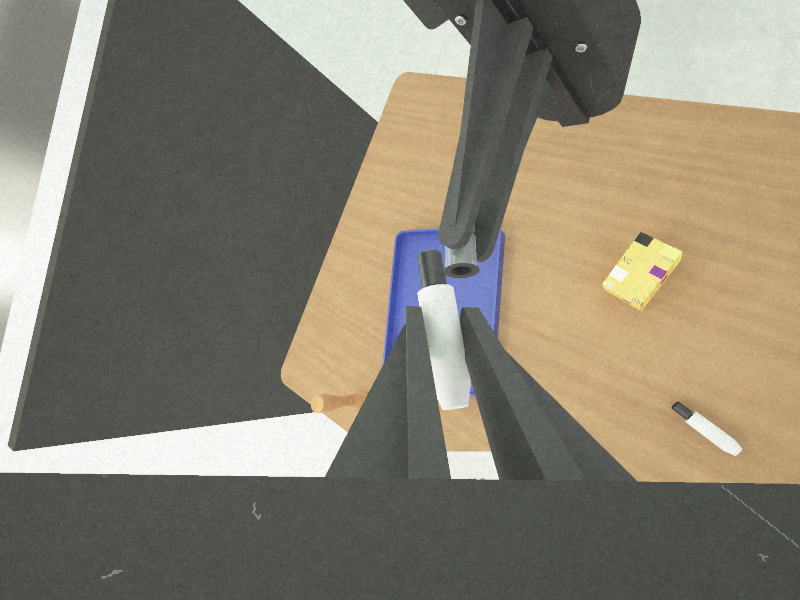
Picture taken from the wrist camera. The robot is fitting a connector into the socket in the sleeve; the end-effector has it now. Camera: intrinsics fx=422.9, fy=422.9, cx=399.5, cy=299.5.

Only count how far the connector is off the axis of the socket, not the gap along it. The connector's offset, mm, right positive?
-11.7 mm
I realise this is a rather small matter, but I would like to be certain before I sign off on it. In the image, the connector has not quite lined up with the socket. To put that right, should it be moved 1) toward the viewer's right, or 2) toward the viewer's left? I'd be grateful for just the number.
1
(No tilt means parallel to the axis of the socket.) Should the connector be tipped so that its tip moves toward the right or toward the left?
Its tip should move toward the right.
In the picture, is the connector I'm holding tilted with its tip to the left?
Yes
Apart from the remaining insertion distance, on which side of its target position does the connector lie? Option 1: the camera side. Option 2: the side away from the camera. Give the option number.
1
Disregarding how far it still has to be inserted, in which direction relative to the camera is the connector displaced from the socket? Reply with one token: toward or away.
toward
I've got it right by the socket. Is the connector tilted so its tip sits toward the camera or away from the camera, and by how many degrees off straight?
Tip toward the camera, 1.7°
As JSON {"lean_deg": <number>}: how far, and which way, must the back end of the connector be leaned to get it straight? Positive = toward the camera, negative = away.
{"lean_deg": 1.7}
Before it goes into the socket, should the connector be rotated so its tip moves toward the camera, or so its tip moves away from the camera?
It should be rotated so its tip moves away from the camera.
